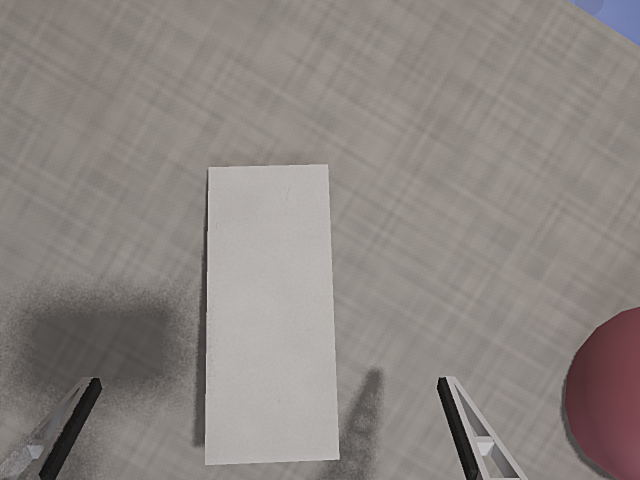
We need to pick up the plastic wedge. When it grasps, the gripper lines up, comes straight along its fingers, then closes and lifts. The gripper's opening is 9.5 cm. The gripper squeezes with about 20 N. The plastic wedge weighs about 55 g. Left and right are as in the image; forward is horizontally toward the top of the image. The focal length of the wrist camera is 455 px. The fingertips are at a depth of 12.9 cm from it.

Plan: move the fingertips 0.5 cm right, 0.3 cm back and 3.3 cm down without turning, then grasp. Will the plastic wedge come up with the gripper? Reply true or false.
true

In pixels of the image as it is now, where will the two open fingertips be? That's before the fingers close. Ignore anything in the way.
(157, 356) and (423, 356)

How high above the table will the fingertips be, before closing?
0.6 cm
